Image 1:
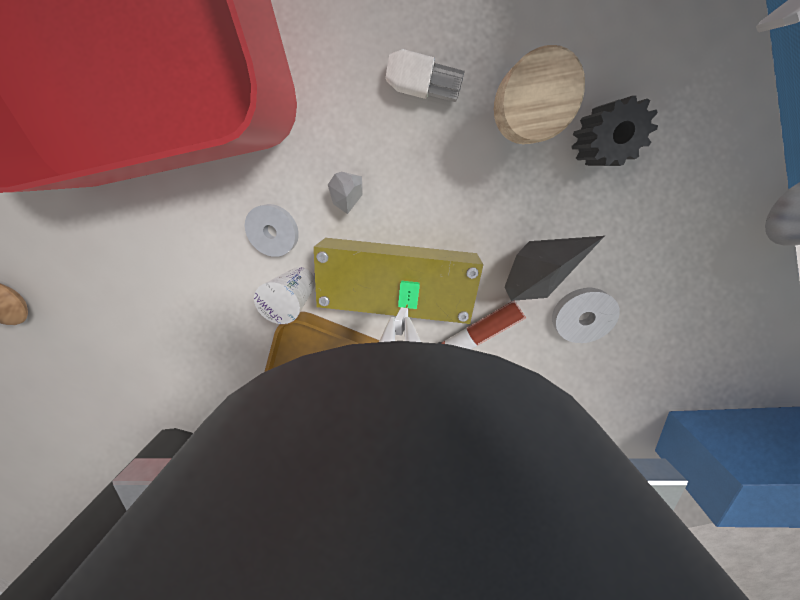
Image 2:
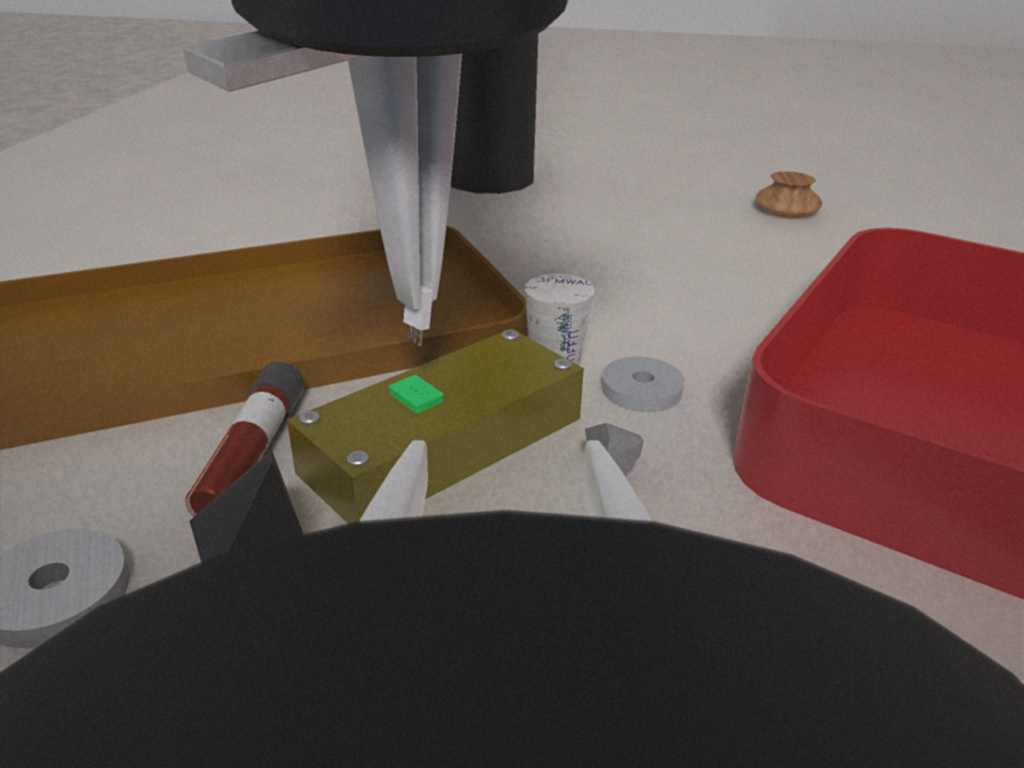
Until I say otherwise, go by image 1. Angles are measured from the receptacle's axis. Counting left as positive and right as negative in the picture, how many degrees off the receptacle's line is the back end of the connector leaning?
10°

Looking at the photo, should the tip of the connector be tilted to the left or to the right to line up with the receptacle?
To the left.
